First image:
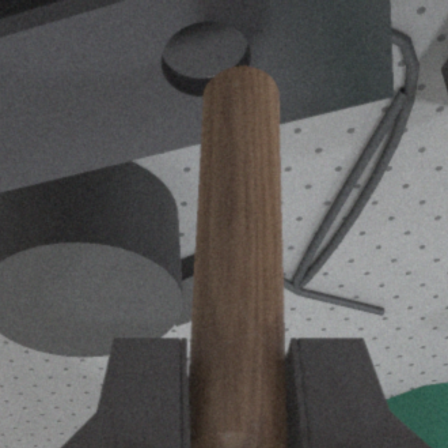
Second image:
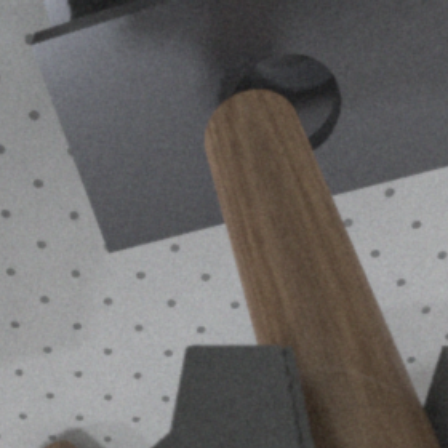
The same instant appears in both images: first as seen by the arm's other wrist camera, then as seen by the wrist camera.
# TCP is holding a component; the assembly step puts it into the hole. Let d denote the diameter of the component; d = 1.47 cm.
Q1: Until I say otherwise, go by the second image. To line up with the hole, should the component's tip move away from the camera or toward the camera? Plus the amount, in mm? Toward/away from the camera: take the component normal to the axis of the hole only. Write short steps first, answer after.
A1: The second image: leading end at [249, 129], hole at [285, 109]
The first image: leading end at [241, 91], hole at [205, 60]
Let g be the gap along the axis, d the offset away from the second image's camera, and s the offset to the right in the second image
s ≈ -6.1 mm
In the second image it looks 1.2 mm out along the axis: 0.42 g + 0.91 d + 0.04 s = 1.2
In the first image it looks 6.4 mm out along the axis: 0.64 g - 0.76 d + 0.13 s = 6.4
Solving: g = 8.5 mm, d = -2.3 mm
So: away, 2.3 mm

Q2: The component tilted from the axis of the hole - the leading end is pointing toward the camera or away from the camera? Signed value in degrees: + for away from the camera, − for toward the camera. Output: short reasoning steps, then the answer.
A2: If it were straight, the component would be seen about 25° from end-on
It's seen about 29° from end-on
Its rear end leans 29 - 25 = 4° away from the camera, so its leading end points toward the camera
So: -4
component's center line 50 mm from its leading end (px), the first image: [238, 296]
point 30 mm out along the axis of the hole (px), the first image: [215, 173]
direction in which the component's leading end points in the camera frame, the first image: [0.07, -0.85, 0.52]
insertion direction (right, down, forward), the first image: [-0.02, -0.87, 0.48]
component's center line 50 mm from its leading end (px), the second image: [319, 333]
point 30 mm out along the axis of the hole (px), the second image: [307, 201]
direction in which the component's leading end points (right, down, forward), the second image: [-0.07, -0.71, 0.70]
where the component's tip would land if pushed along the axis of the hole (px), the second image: [245, 106]
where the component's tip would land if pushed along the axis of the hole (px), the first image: [237, 62]

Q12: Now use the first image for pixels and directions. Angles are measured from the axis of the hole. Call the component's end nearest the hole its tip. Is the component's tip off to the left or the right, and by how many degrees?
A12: The right, 5°

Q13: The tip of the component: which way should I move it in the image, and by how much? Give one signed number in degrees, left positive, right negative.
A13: 5°
